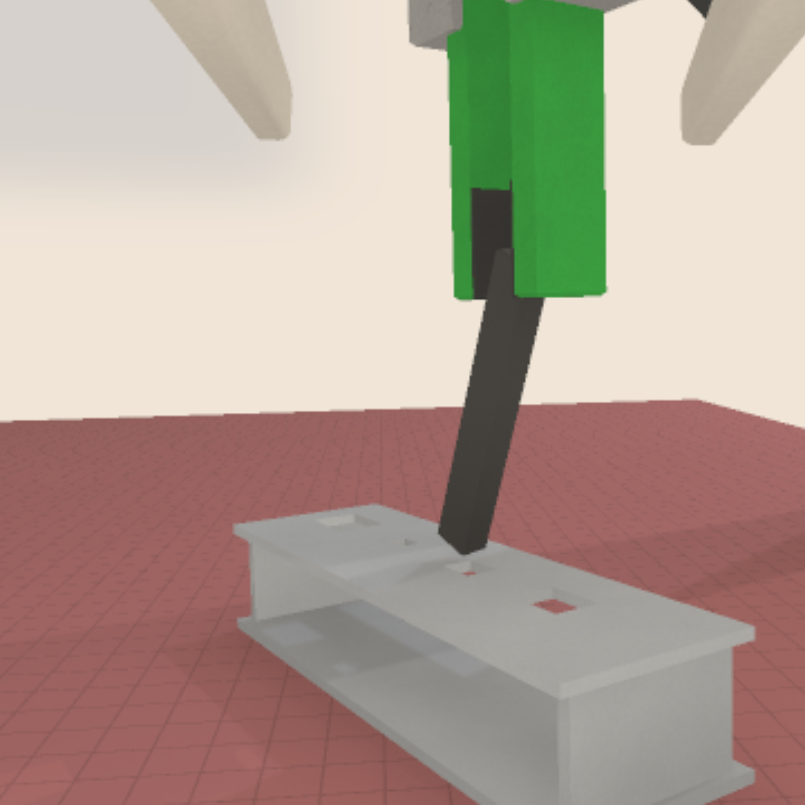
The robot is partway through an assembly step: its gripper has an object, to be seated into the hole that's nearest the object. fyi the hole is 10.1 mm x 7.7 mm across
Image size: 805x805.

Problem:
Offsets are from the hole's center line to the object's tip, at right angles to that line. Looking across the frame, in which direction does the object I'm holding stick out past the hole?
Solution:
To the left.
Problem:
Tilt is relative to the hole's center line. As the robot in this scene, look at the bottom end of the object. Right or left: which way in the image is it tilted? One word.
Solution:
left
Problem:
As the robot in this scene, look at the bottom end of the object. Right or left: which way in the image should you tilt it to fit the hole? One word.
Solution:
right
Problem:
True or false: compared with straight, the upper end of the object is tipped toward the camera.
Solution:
True
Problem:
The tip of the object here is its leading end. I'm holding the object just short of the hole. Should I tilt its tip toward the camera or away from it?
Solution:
Toward the camera.
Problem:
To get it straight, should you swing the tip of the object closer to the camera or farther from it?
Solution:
closer
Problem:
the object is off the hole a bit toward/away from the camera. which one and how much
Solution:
away, 8.4 mm
